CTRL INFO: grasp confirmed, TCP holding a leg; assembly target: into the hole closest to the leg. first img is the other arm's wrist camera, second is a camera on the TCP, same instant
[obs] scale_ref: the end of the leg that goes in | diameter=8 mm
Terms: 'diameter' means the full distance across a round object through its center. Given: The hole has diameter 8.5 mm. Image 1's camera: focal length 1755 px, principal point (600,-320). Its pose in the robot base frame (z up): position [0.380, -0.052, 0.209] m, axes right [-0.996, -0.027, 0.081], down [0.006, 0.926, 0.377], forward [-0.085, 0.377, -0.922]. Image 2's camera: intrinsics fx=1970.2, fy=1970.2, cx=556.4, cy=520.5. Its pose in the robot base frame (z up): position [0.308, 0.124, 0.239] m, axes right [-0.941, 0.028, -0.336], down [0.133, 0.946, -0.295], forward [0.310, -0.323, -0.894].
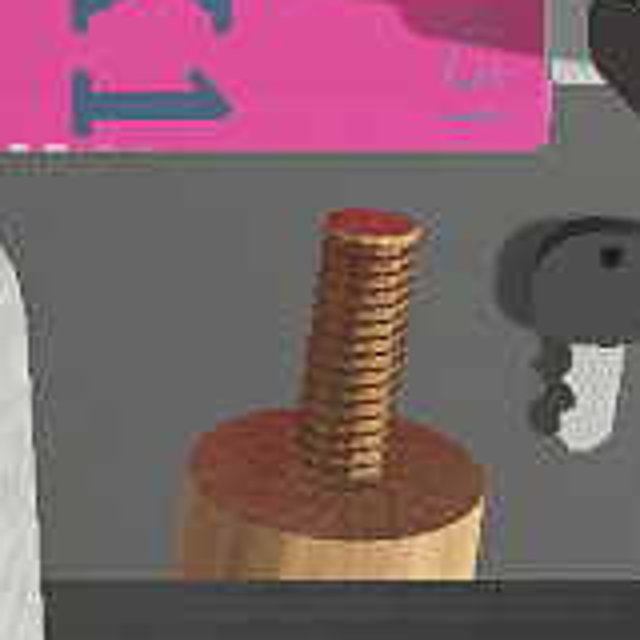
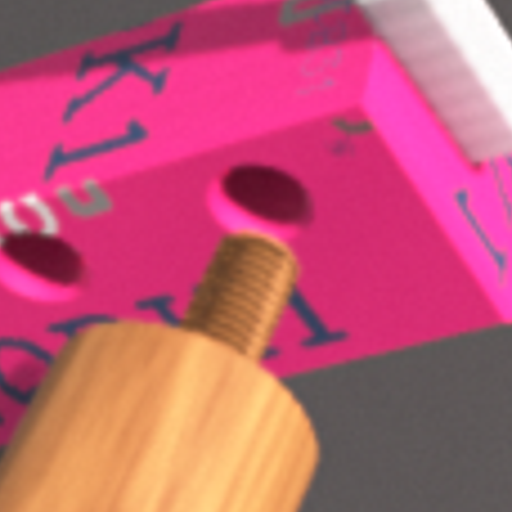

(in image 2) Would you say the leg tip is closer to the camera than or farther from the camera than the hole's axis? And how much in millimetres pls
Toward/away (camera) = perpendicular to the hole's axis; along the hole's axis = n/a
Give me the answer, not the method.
closer, 2 mm
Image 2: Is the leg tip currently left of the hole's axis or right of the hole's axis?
right
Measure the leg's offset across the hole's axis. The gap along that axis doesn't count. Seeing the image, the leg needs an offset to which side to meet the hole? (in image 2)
The left
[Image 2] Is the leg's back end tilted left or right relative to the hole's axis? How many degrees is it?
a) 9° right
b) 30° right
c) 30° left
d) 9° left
d
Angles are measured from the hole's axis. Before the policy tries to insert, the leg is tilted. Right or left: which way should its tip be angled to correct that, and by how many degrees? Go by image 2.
Left, 9 degrees
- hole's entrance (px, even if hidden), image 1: (351,118)
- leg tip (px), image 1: (372,222)
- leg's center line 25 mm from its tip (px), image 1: (329,531)
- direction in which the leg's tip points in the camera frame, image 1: [0.14, -0.99, 0.02]
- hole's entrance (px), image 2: (261,203)
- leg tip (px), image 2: (259,259)
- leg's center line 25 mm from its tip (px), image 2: (163,463)
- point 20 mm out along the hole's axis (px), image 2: (224,362)
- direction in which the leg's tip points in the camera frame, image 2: [0.24, -0.77, 0.59]
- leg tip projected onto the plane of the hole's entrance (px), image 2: (274,195)
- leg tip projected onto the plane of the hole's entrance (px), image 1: (371,120)
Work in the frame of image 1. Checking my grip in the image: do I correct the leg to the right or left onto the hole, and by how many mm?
Left, 2 mm
